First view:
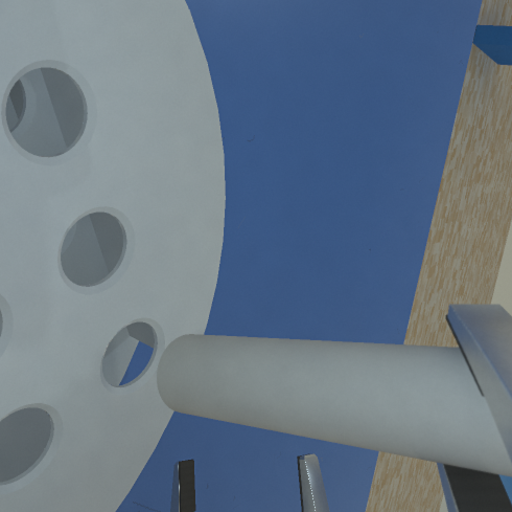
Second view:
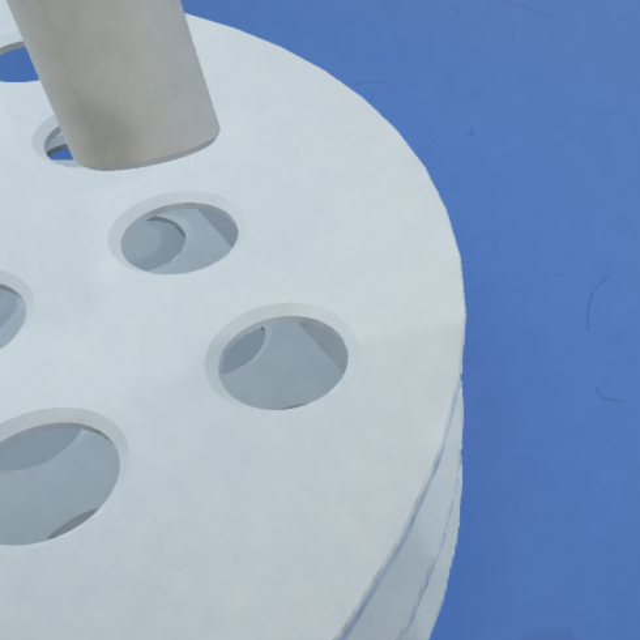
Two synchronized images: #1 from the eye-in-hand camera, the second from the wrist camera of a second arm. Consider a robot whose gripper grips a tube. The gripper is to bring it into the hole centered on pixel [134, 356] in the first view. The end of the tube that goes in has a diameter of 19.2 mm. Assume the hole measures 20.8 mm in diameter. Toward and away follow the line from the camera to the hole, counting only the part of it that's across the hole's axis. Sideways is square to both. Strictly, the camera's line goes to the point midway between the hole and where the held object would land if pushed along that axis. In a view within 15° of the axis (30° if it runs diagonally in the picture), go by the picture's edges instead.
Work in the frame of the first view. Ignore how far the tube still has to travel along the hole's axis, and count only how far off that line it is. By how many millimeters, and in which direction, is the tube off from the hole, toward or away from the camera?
15.8 mm toward the camera

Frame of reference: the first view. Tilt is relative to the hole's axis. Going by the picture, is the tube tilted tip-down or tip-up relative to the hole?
tip-down

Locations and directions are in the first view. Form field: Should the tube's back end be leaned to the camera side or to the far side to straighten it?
The back end should be leaned 15.4° to the far side.

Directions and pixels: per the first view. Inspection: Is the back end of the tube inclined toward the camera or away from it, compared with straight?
The back end is inclined 15.4° toward the camera.

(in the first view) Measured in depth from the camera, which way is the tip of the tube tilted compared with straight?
Away from the camera

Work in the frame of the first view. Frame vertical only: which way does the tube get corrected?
Toward the bottom

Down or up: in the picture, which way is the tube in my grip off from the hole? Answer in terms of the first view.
up

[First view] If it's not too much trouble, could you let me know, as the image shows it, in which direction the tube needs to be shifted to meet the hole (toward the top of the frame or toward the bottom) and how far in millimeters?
Toward the bottom of the frame, 2.7 mm
